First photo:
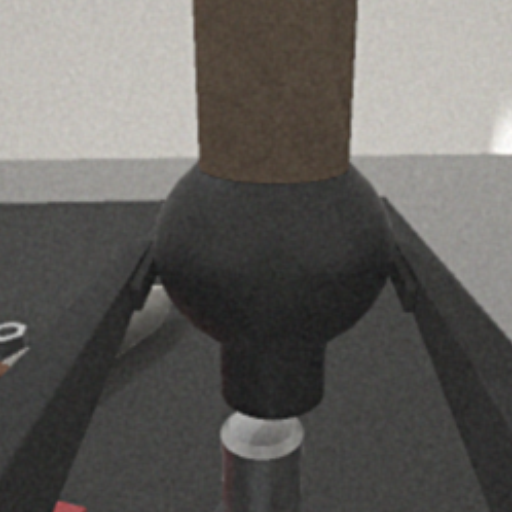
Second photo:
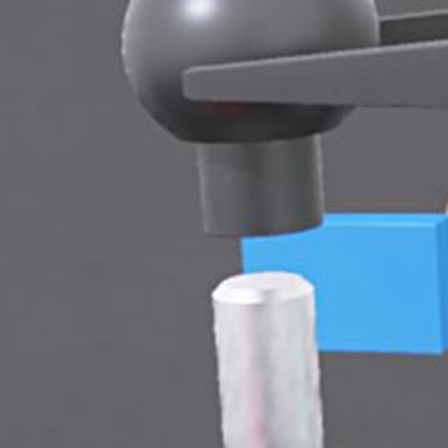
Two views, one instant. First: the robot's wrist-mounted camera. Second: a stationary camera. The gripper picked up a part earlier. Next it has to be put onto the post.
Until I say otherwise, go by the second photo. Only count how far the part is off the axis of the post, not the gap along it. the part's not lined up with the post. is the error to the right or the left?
to the right
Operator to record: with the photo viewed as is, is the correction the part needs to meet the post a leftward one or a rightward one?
Leftward
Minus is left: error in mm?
1.2 mm
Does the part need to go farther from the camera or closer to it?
Closer to the camera, by 2.3 mm.
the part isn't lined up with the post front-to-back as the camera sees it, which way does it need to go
forward, toward the camera
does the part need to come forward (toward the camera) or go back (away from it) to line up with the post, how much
forward, 2.3 mm
